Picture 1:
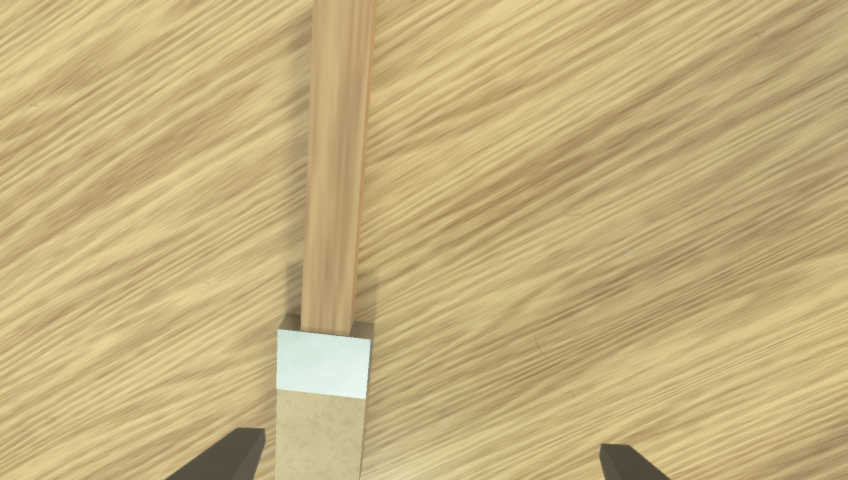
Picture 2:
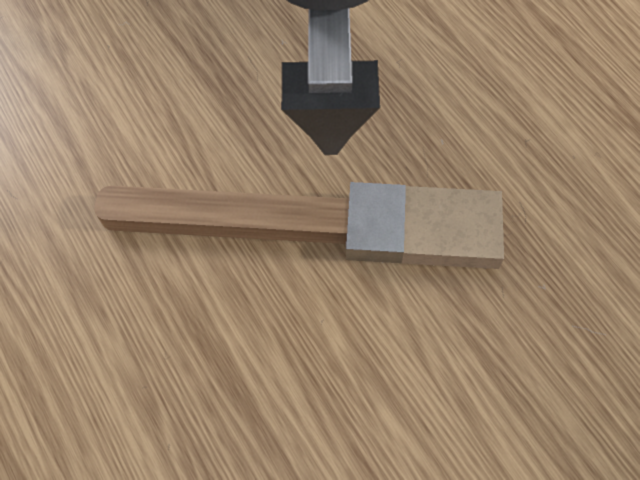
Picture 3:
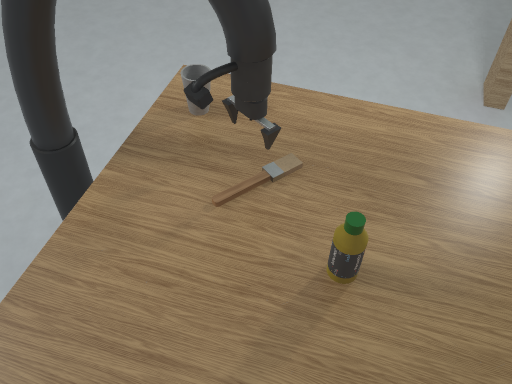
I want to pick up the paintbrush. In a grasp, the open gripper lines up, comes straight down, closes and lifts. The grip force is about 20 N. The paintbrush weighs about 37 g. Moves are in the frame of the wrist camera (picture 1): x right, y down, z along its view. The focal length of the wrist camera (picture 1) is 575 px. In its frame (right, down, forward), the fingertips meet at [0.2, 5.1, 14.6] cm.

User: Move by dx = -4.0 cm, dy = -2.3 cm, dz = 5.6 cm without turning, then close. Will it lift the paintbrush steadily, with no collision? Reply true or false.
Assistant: false

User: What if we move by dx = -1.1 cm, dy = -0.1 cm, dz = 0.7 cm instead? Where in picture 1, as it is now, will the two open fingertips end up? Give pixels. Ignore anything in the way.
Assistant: [230, 423] and [549, 437]

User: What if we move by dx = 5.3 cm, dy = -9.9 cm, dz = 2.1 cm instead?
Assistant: [465, 71] and [761, 80]

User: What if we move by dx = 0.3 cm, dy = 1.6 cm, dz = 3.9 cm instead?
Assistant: [306, 442] and [570, 454]

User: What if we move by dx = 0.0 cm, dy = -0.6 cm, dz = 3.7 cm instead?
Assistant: [297, 375] and [564, 387]
